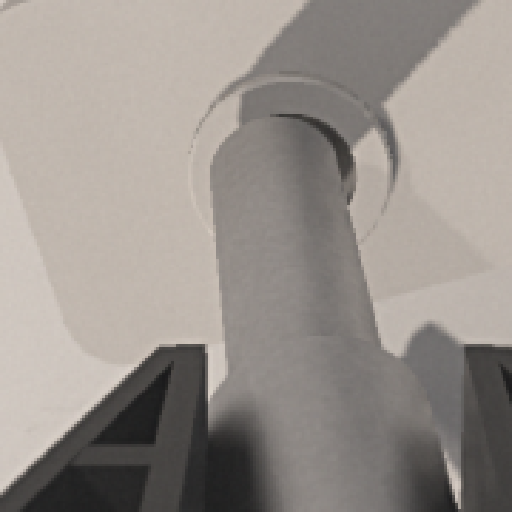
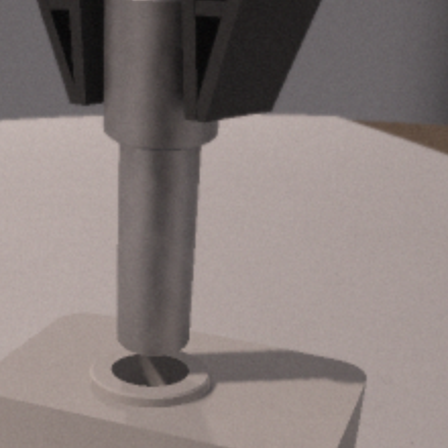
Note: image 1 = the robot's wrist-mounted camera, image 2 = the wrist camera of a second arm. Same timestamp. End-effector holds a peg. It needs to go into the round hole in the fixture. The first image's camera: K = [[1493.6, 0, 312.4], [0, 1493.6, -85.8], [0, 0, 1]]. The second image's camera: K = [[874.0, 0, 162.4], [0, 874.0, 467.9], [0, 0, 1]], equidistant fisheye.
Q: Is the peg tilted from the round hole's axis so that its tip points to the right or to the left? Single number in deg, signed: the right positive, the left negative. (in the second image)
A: 0
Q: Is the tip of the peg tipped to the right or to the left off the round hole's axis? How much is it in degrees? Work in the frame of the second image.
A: 0°
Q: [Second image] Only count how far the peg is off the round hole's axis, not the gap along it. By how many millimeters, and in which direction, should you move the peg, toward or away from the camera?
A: 2.7 mm toward the camera
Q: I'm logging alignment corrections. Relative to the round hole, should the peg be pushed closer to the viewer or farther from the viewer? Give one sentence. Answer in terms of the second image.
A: It should be pushed closer to the viewer.
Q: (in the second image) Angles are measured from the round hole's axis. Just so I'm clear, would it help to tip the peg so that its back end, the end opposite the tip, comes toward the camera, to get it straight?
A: No
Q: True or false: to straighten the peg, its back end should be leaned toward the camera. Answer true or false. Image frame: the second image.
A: false
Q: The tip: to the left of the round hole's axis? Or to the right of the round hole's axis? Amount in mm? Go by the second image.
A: right, 0.3 mm
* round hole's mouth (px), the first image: (290, 176)
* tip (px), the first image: (274, 173)
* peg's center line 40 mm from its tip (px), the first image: (322, 466)
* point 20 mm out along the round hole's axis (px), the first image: (286, 266)
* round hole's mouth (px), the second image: (150, 369)
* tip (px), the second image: (153, 335)
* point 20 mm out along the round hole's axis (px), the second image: (154, 255)
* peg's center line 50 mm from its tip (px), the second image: (164, 41)
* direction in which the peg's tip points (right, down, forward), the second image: [-0.04, 0.75, 0.67]
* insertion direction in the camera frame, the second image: [-0.04, 0.85, 0.52]
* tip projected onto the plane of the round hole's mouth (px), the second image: (152, 362)
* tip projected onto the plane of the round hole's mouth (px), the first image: (275, 154)
